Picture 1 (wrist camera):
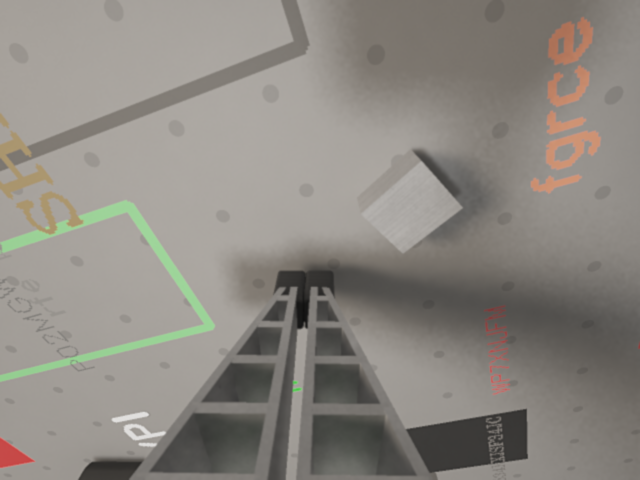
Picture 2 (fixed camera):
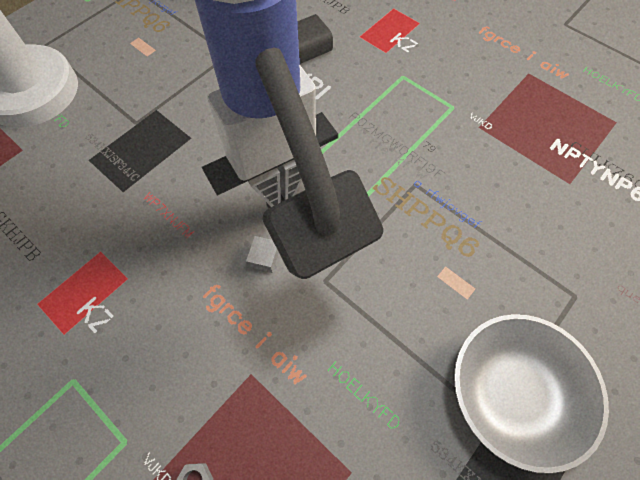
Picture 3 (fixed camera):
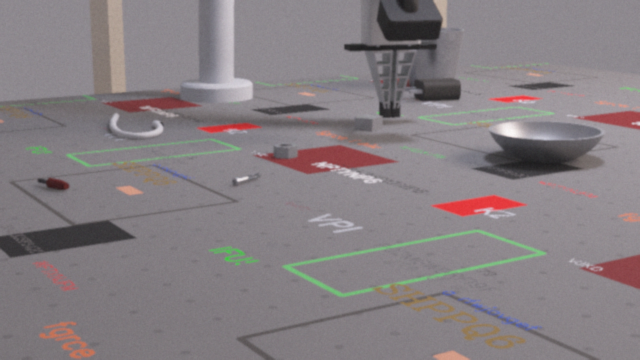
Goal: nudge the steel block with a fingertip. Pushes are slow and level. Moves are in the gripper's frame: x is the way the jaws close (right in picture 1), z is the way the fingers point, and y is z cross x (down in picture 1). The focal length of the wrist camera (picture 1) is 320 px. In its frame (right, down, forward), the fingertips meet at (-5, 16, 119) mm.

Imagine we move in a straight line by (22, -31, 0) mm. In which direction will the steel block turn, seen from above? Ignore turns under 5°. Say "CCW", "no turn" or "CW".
CW

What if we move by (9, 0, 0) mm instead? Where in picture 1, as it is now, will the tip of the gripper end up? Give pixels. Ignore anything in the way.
(329, 284)

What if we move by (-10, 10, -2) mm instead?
(281, 308)
